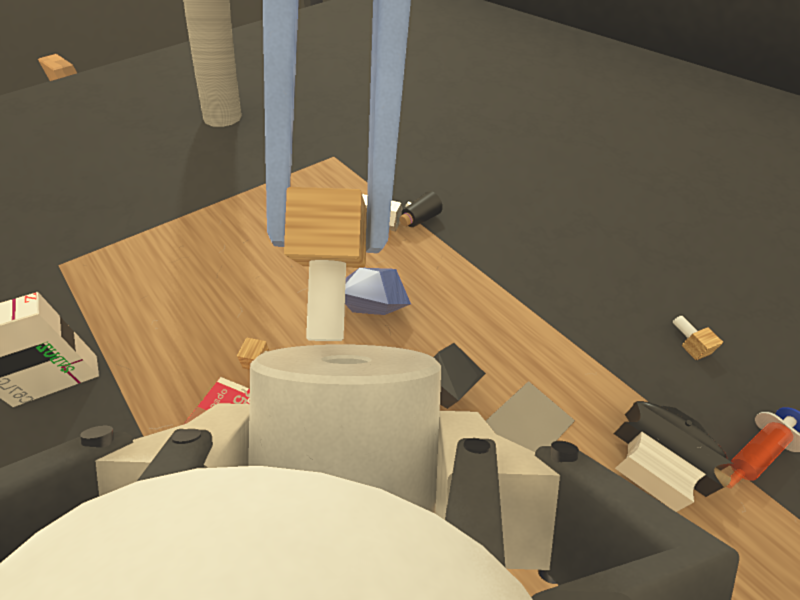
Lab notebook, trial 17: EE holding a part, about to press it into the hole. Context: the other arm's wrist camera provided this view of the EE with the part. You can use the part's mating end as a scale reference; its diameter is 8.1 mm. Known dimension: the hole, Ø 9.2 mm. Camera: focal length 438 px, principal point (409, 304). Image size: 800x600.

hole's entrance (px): (346, 359)
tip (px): (324, 340)
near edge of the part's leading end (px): (324, 341)
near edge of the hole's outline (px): (346, 363)
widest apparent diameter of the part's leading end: 33 px
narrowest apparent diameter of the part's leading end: 1 px
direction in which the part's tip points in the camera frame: [-0.03, 1.00, -0.05]
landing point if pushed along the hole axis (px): (324, 353)
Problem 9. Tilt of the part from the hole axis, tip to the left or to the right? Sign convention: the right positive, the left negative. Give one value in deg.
-1
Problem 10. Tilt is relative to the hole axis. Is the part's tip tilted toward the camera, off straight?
Yes.
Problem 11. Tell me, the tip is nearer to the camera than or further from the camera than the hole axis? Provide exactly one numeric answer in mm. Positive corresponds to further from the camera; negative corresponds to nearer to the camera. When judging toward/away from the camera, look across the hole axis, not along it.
7.3
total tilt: 6 degrees
